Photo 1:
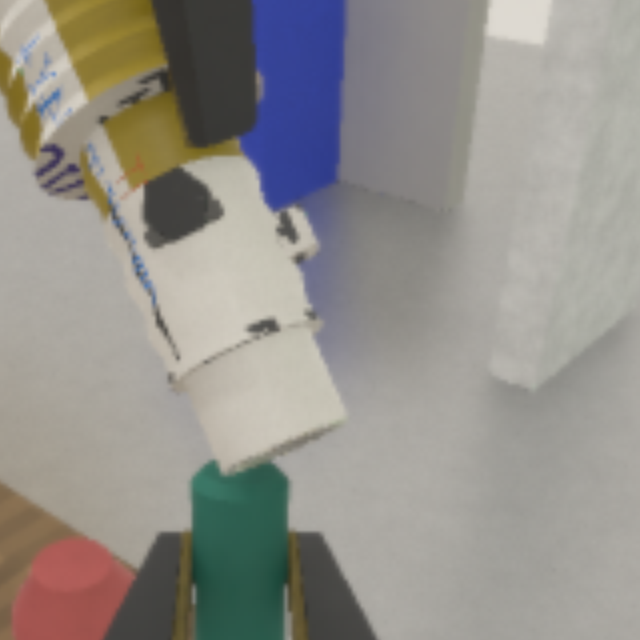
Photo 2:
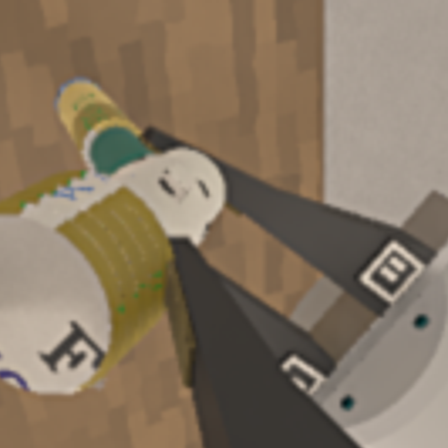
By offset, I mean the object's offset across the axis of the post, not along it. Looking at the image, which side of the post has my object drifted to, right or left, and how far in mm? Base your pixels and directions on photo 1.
Right, 7 mm
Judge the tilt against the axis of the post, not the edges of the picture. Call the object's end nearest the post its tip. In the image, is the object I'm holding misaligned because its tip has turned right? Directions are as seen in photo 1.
Yes
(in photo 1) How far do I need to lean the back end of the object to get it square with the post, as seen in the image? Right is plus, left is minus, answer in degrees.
24°
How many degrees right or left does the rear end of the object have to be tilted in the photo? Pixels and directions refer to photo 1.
24° right.
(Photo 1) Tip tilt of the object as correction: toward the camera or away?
As correction, the tip should be tilted 27° away from the camera.
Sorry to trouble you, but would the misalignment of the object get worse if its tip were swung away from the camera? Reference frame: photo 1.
No
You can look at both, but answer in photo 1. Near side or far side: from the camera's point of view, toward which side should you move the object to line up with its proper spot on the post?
Far side
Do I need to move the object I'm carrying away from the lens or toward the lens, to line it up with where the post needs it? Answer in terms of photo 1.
I need to move it away from the lens.
